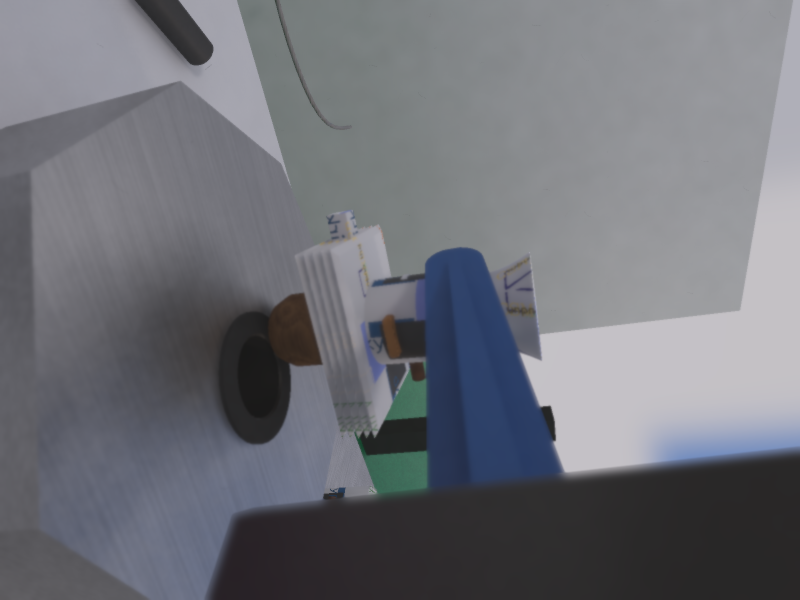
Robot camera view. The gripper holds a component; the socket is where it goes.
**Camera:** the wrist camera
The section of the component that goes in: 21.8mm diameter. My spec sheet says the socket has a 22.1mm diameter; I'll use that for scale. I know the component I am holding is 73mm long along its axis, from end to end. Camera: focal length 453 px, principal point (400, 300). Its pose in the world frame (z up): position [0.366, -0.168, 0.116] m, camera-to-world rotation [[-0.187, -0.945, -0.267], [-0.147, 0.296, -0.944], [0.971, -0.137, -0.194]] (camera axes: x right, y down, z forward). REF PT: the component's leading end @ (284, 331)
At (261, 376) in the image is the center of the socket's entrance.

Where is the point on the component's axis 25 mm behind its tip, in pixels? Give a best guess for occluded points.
(360, 323)

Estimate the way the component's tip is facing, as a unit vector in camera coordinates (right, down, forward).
[-0.95, 0.11, 0.29]

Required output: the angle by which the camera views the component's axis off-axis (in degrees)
58°

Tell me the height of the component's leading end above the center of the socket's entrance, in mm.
1.0 mm

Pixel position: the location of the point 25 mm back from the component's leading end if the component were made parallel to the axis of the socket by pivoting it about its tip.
(363, 320)

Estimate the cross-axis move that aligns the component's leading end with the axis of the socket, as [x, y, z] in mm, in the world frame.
[-6.0, 17.7, 0.0]

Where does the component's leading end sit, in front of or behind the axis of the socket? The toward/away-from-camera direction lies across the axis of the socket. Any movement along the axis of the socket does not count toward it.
behind

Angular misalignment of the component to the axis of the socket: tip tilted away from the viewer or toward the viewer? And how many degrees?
away, 6°

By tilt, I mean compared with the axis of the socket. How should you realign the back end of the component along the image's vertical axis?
Tilt it up

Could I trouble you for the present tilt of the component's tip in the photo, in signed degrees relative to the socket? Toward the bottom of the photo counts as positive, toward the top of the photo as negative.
-2°

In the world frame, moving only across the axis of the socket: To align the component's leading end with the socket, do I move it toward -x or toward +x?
-x

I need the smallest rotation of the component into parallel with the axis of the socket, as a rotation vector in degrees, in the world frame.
[6, 0, 0]

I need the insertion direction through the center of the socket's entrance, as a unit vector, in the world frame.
[0.00, 0.00, -1.00]

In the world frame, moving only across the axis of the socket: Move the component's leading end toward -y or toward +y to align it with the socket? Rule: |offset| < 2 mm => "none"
+y
